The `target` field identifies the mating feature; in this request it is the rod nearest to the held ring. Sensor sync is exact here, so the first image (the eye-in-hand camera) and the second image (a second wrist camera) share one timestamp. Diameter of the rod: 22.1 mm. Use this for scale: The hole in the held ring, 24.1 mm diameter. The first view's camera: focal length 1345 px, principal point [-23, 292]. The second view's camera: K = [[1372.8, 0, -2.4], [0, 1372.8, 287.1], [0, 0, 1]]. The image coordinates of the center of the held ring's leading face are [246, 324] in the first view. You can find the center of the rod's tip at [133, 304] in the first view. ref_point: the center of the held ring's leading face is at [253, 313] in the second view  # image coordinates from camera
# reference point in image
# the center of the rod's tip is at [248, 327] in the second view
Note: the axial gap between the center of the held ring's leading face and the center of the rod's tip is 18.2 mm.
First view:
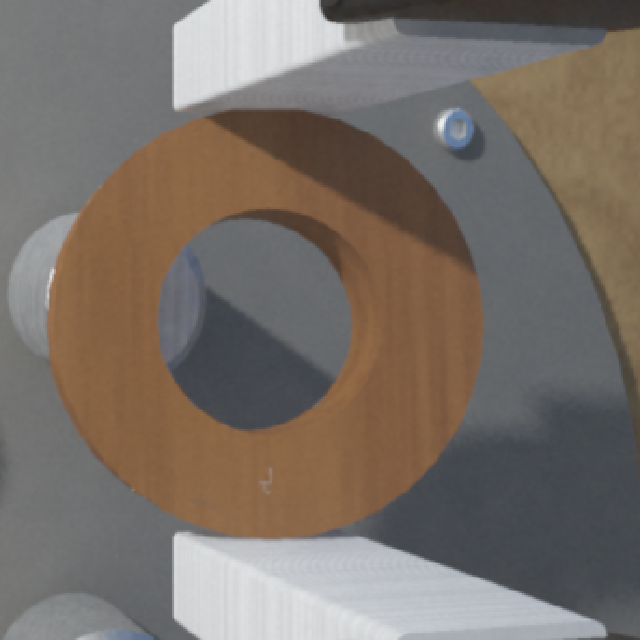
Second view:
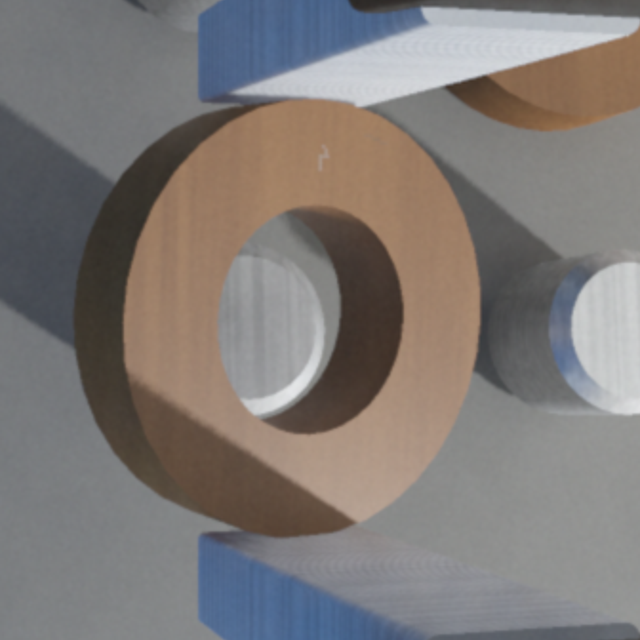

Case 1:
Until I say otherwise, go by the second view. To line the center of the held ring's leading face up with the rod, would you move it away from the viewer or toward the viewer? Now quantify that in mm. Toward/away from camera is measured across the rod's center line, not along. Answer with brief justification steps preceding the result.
The second view: leading end at [253, 313], rod at [248, 327]
The first view: leading end at [246, 324], rod at [133, 304]
Let g be the gap along the axis, d the offset away from the second view's camera, and s the offset downward in the second view
s ≈ -1.6 mm
In the second view it looks 0.9 mm out along the axis: 0.36 g + 0.93 d + 0.01 s = 0.9
In the first view it looks 13.0 mm out along the axis: 0.41 g - 0.84 d - 0.35 s = 13.0
Solving: g = 18.0 mm, d = -6.0 mm
=> Away, 6.0 mm
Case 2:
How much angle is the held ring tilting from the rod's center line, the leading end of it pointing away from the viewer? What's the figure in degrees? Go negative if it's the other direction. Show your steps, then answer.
Leading end at [253, 313]
10 mm back along its center line: [310, 319]
If it were straight, that would be at [288, 306]
The difference has a component of 20.7 px away from the viewer
At about 8.99 px/mm, that's 20.7 / 8.99 = 2.3 mm
Its tail end leans asin(2.3 / 10) = 13° that way, so its leading end points toward the viewer
=> -13
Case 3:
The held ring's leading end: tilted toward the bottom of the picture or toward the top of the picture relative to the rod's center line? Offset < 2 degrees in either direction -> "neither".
Up
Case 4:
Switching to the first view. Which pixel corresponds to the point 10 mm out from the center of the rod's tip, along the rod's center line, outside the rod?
[167, 312]
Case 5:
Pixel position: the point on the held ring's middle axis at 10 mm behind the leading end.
[268, 321]
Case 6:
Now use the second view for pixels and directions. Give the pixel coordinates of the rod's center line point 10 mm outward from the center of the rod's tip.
[278, 322]
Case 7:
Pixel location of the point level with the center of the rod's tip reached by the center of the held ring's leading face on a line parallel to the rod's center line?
[201, 323]
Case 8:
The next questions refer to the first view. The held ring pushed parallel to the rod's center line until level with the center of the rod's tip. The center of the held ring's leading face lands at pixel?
[178, 308]
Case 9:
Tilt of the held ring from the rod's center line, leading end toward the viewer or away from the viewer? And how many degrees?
Away, 16 degrees
